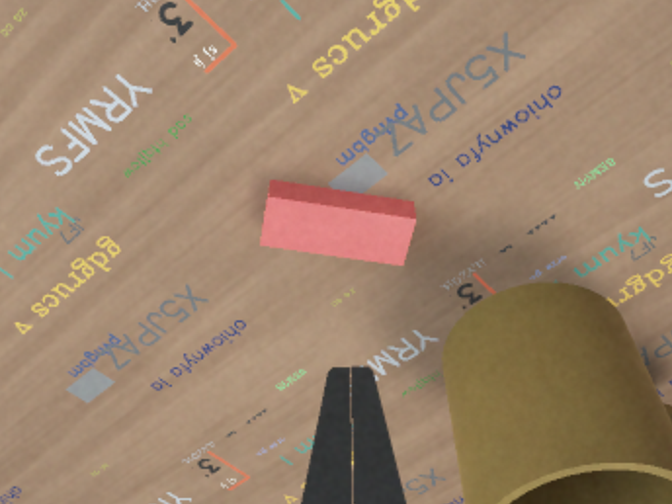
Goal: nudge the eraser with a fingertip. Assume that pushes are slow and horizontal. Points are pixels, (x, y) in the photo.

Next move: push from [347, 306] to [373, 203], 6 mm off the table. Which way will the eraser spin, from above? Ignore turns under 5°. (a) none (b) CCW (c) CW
b
